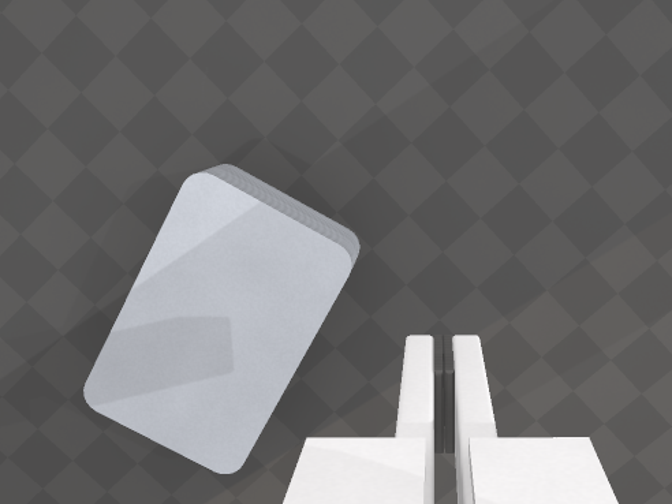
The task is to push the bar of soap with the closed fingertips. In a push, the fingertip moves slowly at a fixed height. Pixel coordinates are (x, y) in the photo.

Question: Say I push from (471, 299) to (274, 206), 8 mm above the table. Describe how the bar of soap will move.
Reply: It slides, and turns counterclockwise by about 30° (seen from above).
